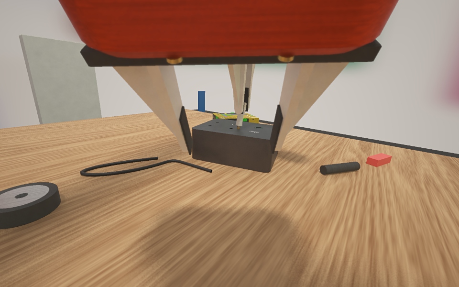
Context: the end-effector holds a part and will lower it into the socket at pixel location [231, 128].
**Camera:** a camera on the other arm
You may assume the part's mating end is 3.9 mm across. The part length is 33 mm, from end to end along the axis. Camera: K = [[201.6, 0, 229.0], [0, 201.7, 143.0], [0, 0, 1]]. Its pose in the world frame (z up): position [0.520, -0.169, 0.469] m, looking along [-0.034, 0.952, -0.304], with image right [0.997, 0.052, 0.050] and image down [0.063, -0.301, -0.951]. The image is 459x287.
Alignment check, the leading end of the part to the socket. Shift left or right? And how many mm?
left, 9 mm

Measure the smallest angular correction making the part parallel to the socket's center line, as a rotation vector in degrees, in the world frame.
[10, -5, 0]

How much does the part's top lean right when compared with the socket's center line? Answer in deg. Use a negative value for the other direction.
5

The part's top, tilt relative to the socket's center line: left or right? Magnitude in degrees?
right, 5°

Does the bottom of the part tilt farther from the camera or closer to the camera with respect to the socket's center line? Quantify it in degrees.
Hard to tell from this view: somewhere between 22° closer and 44° farther. I'd look again from closer, or from another side.

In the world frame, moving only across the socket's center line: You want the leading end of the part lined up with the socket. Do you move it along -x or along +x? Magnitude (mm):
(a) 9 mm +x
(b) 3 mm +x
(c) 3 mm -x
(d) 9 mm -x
d

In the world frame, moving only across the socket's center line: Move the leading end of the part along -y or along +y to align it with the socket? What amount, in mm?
Hard to tell from this view: probably between 8 mm -y and 14 mm +y. A closer look or another angle would help.

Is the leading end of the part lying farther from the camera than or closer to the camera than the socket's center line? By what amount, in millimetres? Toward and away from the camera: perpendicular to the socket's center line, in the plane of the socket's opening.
Can't tell exactly from this view: somewhere between 9 mm closer and 14 mm farther. A closer look or another angle would help.

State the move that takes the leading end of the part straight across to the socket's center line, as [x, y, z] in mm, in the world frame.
[-8.7, 5.3, 0.0]
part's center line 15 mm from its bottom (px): [240, 117]
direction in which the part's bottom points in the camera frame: [-0.15, 0.98, 0.14]
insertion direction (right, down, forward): [-0.05, 0.95, 0.30]
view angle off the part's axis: 87°
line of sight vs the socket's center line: 77°
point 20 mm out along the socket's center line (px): [232, 112]
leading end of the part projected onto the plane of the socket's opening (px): [238, 130]
